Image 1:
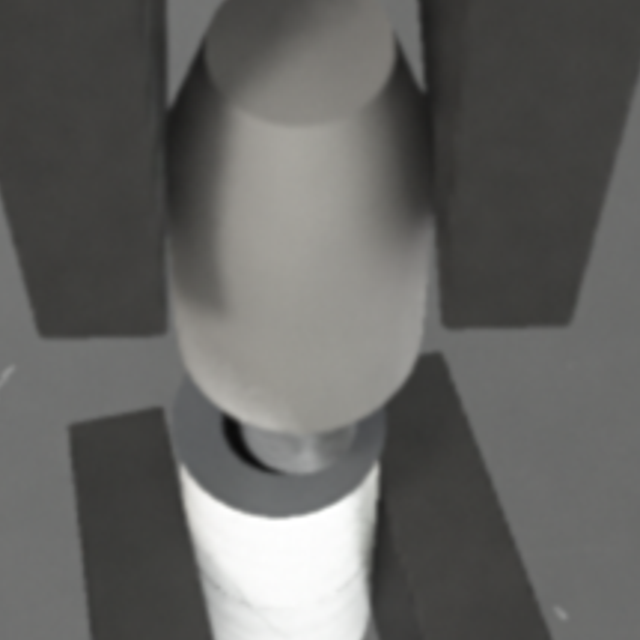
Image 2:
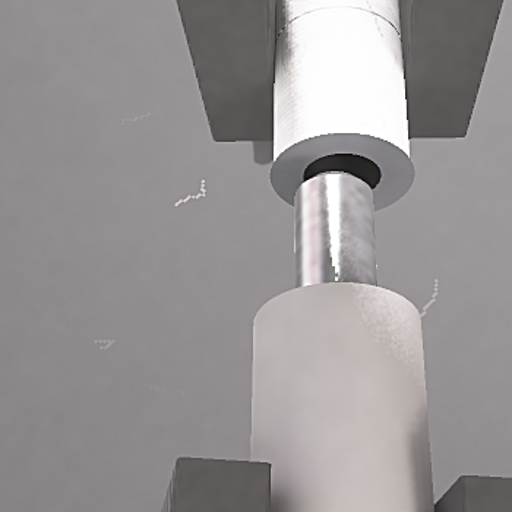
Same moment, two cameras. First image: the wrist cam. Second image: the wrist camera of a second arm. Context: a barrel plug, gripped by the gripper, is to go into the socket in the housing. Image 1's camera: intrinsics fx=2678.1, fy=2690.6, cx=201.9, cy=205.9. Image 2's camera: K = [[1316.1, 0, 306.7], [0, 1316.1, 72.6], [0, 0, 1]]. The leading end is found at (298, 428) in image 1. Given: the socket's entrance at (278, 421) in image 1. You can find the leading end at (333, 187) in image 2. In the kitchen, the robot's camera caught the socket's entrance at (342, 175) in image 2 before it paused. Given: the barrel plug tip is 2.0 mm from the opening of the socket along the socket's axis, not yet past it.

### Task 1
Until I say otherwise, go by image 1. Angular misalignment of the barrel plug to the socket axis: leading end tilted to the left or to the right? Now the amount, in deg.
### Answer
0°

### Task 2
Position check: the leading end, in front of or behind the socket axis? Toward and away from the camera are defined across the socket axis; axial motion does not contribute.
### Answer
in front

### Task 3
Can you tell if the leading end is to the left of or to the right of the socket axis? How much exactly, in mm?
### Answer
right, 1.0 mm

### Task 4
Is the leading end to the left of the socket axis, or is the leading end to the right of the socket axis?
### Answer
right
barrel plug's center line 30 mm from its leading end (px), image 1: (299, 90)
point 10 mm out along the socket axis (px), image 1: (277, 326)
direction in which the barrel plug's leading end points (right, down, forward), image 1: [0.03, 0.50, 0.86]
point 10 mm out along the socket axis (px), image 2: (346, 296)
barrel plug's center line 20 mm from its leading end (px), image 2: (340, 456)
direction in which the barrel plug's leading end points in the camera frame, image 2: [-0.01, -0.77, 0.64]
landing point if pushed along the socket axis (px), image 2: (333, 163)
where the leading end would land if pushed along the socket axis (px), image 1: (298, 446)
